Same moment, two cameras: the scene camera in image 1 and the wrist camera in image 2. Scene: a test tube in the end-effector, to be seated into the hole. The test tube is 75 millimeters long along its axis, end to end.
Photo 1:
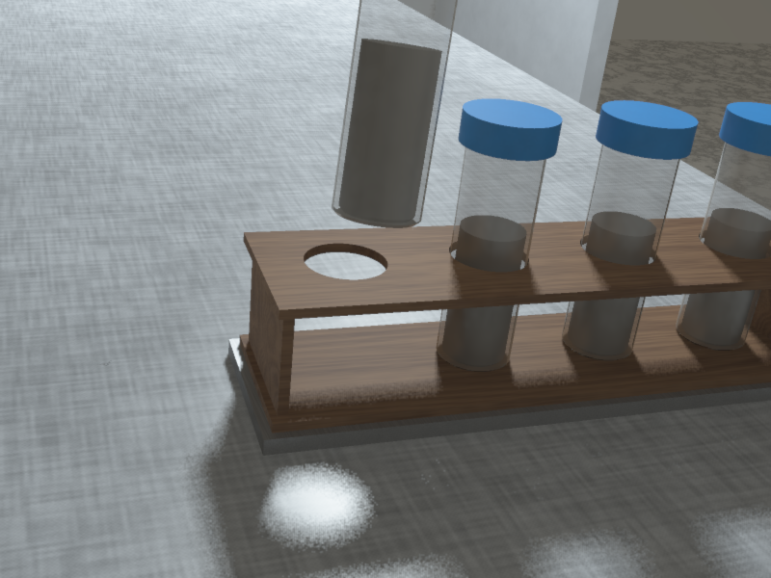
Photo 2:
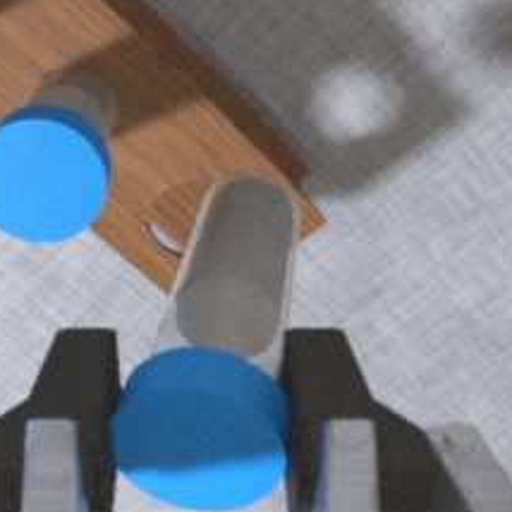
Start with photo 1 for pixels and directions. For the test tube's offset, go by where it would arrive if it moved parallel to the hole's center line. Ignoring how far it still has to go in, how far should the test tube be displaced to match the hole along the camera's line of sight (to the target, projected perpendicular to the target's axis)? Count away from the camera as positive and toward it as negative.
+18 mm
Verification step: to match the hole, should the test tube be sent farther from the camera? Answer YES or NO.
YES
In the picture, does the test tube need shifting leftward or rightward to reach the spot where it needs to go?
It needs shifting leftward.
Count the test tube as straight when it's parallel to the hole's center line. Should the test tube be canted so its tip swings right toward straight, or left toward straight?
Right
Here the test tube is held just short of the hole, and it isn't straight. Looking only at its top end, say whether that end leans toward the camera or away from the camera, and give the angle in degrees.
Away from the camera, 9°
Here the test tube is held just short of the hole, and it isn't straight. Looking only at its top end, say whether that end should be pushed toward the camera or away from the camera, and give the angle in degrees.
Toward the camera, 9°
